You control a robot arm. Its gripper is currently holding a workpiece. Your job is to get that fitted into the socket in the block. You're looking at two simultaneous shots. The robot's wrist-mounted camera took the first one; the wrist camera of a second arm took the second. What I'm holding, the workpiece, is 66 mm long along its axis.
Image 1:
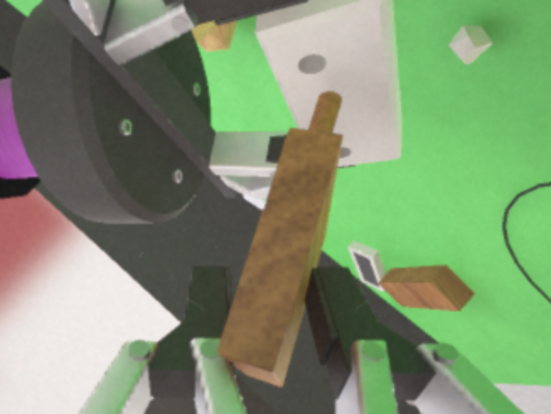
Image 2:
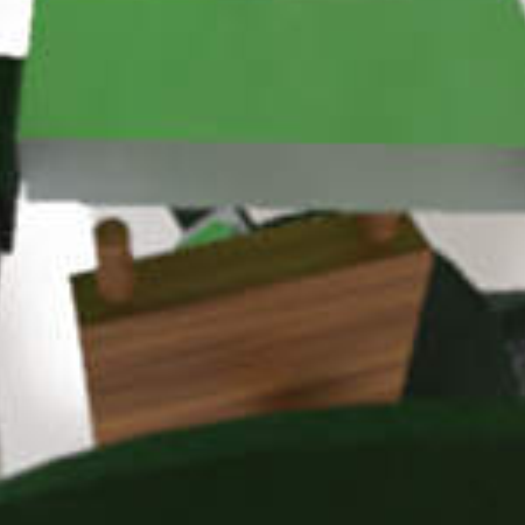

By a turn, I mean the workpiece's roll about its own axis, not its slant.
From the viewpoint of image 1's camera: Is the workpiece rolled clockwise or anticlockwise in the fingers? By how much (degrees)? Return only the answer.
anticlockwise, 14.5°
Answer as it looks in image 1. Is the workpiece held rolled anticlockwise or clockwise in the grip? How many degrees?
anticlockwise, 14.5°
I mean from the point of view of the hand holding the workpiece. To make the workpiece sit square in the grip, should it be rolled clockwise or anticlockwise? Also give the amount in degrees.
clockwise, 14.5°
